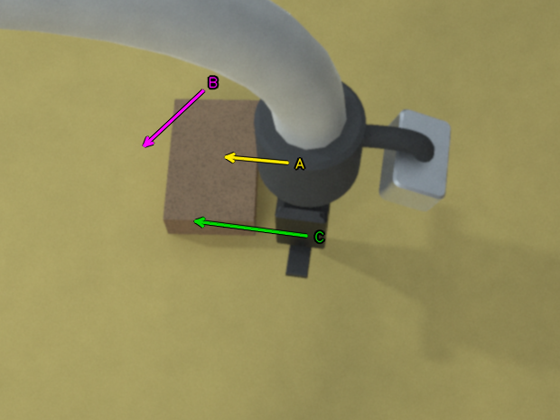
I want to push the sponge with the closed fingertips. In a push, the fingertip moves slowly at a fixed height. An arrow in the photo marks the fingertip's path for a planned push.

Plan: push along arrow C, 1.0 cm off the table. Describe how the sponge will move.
It slides, and turns clockwise by about 30° (seen from above).
